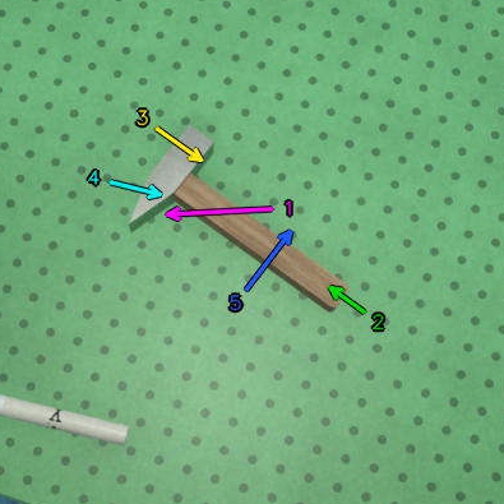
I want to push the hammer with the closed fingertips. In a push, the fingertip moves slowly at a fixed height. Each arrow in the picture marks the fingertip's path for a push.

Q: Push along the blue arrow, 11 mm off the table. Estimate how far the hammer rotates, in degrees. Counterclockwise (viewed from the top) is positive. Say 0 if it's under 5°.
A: 19

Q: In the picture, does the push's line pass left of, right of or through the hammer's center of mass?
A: Right of it

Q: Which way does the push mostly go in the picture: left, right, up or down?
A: up

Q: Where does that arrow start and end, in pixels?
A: From (246, 289) to (290, 232)
